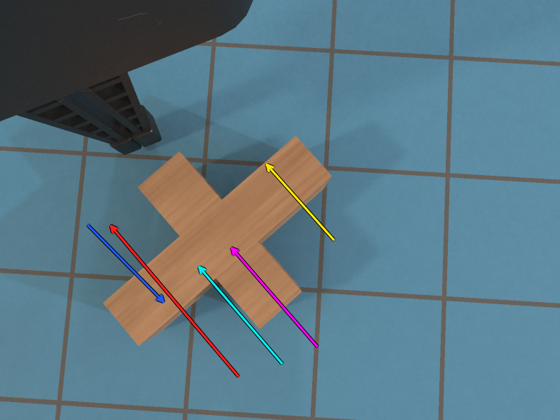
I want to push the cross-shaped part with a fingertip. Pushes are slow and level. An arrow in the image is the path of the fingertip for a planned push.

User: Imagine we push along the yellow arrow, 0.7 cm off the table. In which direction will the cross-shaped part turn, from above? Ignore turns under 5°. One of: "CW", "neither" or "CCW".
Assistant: CCW
